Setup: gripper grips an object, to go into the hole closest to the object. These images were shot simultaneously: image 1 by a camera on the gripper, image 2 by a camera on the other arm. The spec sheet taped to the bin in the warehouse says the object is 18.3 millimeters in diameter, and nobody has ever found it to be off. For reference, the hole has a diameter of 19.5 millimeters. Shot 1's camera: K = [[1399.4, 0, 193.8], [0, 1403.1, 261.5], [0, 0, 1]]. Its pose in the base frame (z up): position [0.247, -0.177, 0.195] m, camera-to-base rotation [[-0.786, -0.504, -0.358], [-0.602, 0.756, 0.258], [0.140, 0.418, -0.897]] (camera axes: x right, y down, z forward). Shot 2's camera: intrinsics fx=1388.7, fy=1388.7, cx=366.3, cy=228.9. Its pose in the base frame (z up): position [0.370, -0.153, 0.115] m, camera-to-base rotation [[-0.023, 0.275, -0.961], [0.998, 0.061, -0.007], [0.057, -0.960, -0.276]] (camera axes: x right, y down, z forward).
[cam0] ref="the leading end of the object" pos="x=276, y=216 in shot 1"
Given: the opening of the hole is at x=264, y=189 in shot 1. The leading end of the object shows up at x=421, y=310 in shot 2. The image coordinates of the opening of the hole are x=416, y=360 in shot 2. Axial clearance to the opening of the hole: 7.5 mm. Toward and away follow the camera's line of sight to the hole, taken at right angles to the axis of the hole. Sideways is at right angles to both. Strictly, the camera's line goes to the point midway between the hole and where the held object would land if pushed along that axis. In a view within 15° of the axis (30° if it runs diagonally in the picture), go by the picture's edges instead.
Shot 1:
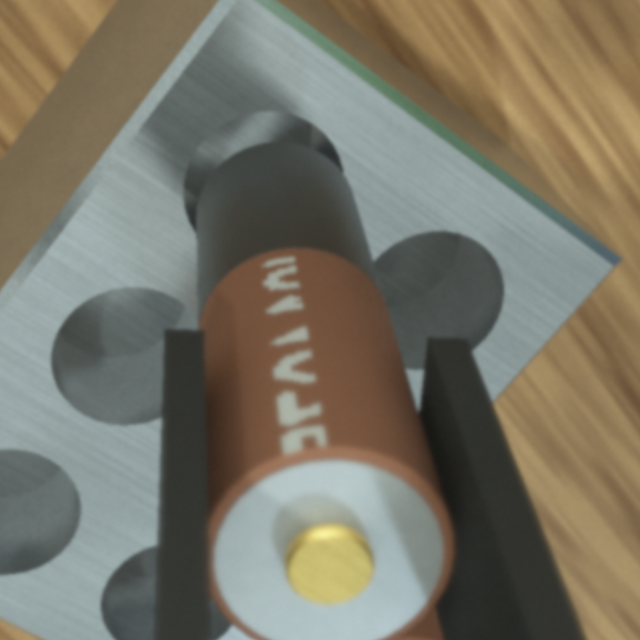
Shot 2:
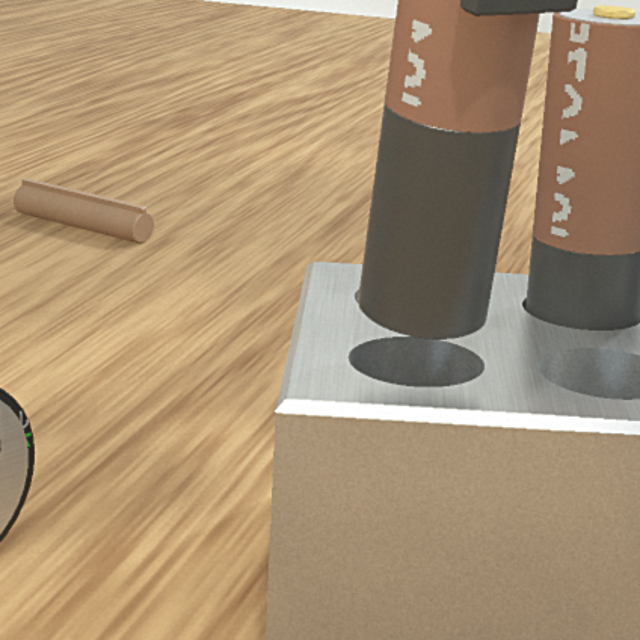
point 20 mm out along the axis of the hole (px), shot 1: x=298, y=259
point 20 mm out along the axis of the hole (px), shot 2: x=426, y=225
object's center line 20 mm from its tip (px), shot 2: x=442, y=178
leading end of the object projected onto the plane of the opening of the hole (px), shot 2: x=418, y=360
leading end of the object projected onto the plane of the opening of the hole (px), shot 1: x=264, y=192
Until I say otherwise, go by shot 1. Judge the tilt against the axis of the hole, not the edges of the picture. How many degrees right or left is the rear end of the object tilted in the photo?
6.6° left.
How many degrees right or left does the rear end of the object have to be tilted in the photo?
6.6° right.
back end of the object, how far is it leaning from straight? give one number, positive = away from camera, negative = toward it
-4.3°
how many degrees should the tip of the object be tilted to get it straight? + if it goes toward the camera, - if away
+4.3°
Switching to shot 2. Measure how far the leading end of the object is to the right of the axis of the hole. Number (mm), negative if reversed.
0.3
